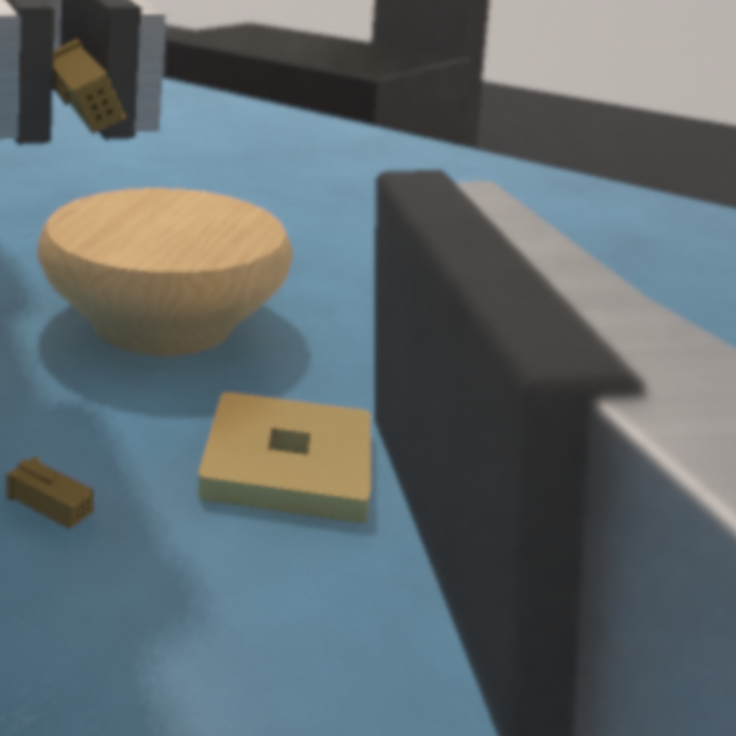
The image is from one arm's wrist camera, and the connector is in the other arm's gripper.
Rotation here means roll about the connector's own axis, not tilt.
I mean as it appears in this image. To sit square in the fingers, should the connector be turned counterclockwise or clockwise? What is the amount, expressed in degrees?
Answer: 25° clockwise
